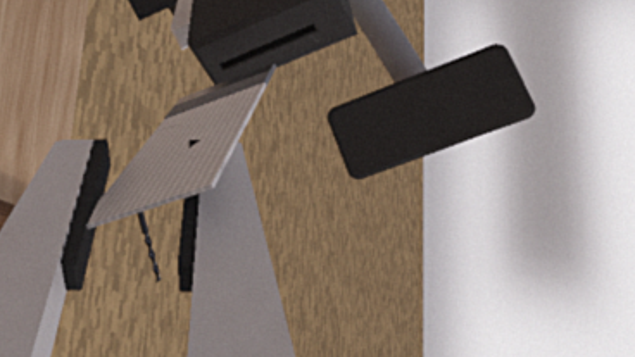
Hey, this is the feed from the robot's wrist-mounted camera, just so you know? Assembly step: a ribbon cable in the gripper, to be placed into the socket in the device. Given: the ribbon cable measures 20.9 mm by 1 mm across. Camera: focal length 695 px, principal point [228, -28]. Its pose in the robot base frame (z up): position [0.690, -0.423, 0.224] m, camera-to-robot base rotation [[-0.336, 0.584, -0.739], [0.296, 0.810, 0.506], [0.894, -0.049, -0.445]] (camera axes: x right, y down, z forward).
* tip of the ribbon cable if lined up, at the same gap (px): [268, 73]
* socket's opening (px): [266, 47]
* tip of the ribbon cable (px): [227, 83]
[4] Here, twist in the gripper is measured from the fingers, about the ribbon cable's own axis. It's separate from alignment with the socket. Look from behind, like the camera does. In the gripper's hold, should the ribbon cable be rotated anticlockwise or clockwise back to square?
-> It should be rotated clockwise by 25.2 degrees.
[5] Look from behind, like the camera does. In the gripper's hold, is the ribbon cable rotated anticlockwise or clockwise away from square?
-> It's rotated anticlockwise by 25.2 degrees.
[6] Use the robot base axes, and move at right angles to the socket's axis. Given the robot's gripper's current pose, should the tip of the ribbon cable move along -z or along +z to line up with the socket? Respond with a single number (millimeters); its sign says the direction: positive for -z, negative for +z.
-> -7.8
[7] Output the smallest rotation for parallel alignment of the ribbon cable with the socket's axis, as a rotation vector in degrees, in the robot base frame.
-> [-7, -7, 18]
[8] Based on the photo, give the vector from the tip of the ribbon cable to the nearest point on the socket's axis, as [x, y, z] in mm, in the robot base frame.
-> [-2.9, 0.0, 7.8]
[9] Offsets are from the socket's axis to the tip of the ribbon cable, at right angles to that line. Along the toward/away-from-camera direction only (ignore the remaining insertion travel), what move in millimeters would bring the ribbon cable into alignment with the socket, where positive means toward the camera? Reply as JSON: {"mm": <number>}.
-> {"mm": 2.3}
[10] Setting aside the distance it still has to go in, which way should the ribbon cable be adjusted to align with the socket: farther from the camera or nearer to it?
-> Nearer
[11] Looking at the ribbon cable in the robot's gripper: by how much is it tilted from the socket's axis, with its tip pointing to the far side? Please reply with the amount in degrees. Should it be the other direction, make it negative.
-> 16.8
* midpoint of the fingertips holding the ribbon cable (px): [150, 151]
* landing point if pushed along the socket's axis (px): [228, 57]
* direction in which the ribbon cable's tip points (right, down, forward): [0.23, -0.20, 0.95]
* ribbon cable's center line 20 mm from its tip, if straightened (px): [224, 156]
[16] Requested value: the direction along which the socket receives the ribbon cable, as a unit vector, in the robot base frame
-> [-0.93, 0.06, -0.35]
